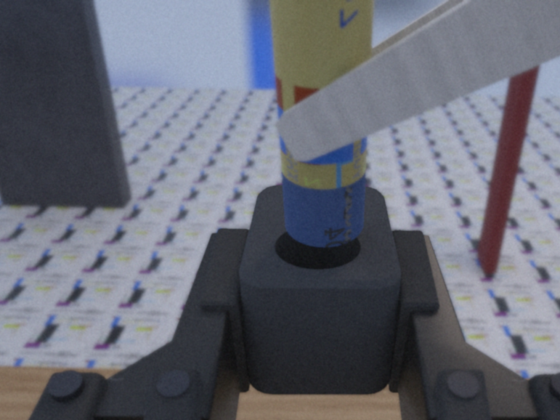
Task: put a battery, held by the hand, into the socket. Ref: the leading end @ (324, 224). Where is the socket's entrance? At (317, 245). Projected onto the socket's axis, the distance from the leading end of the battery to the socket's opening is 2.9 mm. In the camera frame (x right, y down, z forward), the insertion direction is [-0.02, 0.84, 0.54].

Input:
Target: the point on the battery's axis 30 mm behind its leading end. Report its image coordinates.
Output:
(322, 58)
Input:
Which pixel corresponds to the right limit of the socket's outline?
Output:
(360, 246)
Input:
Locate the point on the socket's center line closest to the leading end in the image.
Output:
(318, 231)
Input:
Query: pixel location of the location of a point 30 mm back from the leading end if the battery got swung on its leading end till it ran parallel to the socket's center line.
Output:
(326, 50)
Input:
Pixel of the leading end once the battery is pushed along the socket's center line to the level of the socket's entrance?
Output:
(324, 238)
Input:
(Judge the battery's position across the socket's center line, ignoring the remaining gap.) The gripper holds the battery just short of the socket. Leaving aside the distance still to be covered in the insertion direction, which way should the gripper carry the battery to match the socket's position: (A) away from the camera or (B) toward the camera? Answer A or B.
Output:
B
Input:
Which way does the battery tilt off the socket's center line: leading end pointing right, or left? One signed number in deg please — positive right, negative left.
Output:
1
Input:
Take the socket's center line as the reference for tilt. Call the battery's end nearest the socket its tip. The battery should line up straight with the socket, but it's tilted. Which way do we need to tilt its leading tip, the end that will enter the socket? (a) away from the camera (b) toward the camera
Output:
b
